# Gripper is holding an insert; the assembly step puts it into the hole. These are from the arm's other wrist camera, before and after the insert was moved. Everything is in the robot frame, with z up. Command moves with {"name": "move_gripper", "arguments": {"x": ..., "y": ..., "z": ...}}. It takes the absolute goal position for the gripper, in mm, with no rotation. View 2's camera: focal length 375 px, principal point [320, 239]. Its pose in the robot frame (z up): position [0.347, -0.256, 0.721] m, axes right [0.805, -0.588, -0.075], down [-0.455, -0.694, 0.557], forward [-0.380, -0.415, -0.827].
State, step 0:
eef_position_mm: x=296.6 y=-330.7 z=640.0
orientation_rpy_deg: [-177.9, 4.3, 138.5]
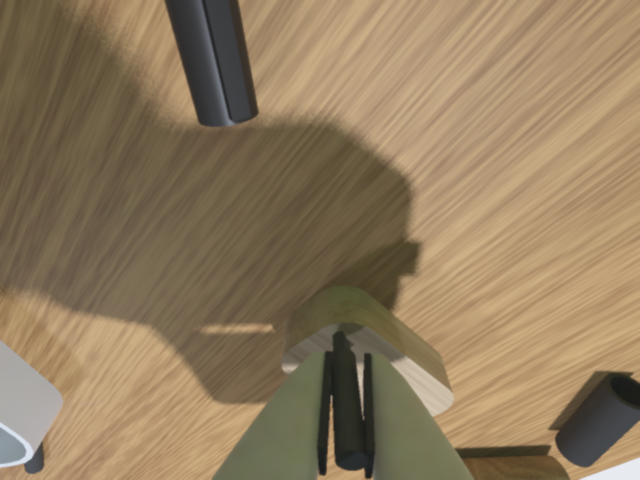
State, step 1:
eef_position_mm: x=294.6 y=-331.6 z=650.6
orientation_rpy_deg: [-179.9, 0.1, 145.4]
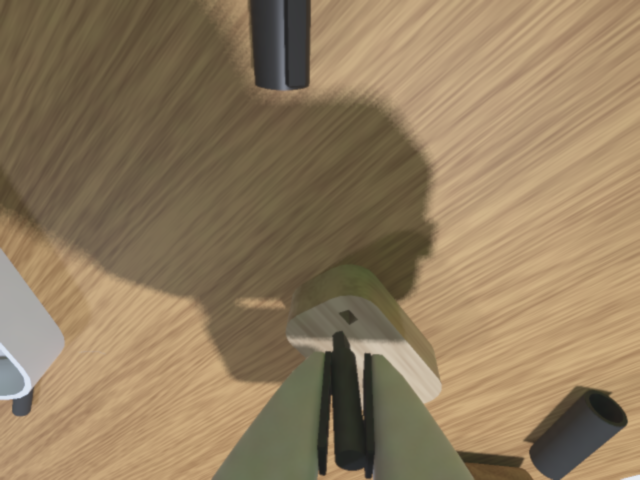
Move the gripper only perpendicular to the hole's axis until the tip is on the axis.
{"name": "move_gripper", "arguments": {"x": 294.8, "y": -335.4, "z": 650.6}}

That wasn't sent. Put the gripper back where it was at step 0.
{"name": "move_gripper", "arguments": {"x": 296.6, "y": -330.7, "z": 640.0}}
